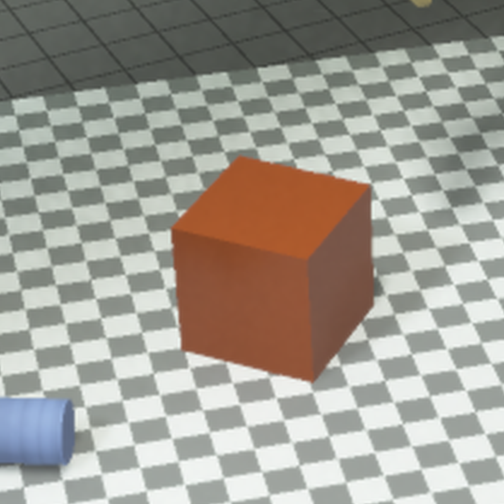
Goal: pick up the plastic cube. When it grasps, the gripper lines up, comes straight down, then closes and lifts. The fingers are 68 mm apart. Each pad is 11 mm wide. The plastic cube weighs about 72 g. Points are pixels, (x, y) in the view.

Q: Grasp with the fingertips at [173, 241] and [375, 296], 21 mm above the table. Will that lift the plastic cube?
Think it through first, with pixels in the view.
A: Way in: clear.
The fingers overlap it by 22 mm from their tips.
Width at the pads: 42 mm
Once gripped, the pads press on it head-on.
Weight: about 72 g
Center of mass: [275, 267], 0 mm horizontally from the middle of where it's gripped
The pads can hold that.
Answer: Yes.
